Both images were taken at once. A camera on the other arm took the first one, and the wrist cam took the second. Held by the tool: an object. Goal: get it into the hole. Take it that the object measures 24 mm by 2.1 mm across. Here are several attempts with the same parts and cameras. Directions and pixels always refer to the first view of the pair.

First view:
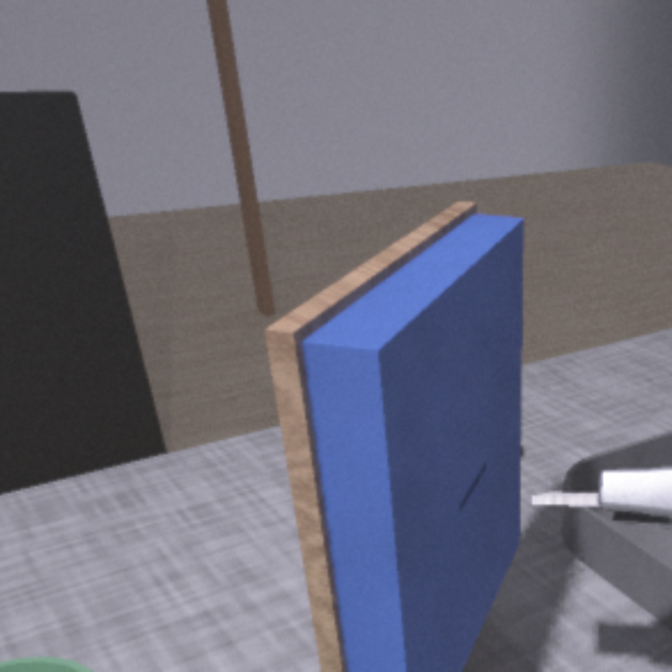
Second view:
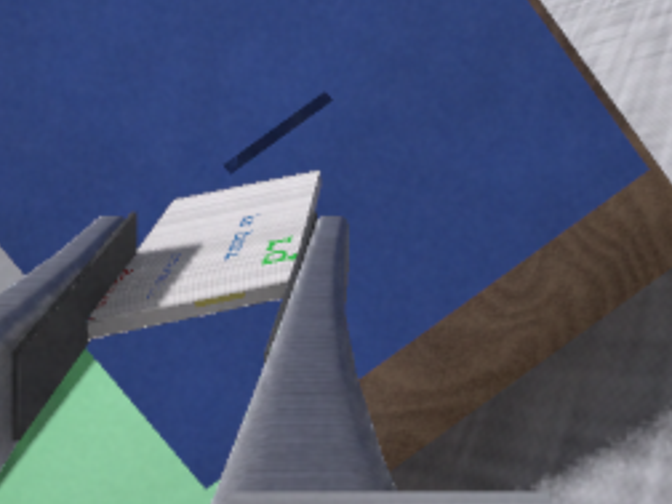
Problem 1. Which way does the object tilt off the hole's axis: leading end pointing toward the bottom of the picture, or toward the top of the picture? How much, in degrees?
7° down

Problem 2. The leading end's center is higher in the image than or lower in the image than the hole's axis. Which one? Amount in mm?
0.9 mm lower
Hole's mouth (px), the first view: x=473, y=485

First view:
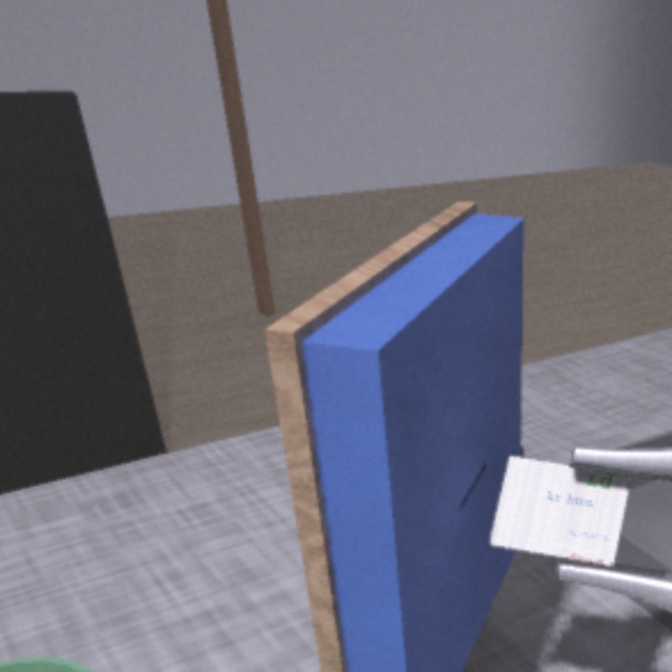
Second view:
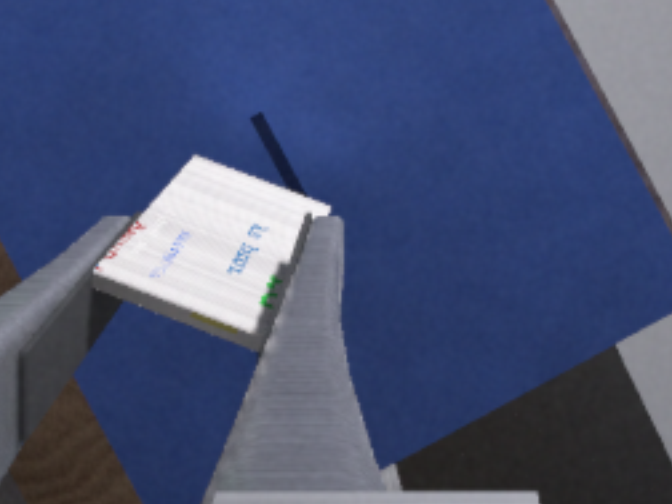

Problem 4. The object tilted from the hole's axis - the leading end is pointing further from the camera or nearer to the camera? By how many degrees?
0°

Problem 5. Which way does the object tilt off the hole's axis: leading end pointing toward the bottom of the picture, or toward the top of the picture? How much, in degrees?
2° up

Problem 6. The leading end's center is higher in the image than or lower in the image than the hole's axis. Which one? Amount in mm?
2.9 mm lower
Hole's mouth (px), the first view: x=473, y=485

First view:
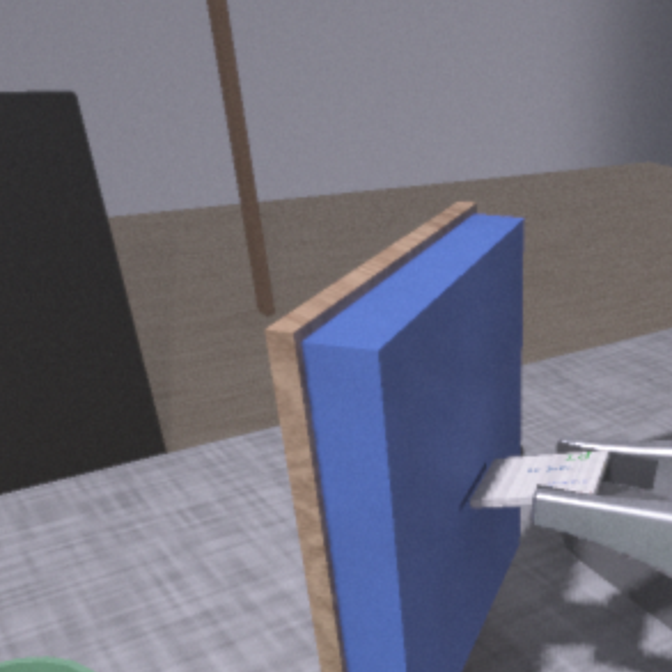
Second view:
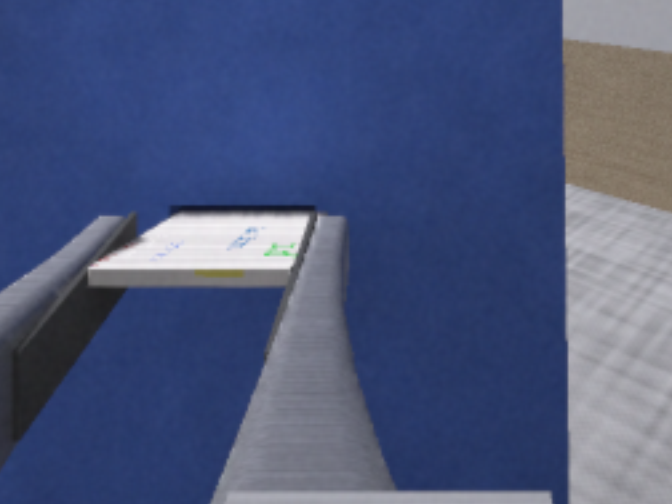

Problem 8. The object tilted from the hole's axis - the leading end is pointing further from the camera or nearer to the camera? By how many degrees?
6° further

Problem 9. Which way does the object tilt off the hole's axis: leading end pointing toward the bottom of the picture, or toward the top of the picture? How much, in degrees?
11° down

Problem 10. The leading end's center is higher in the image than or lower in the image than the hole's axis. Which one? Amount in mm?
1.1 mm higher
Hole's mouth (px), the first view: x=473, y=485
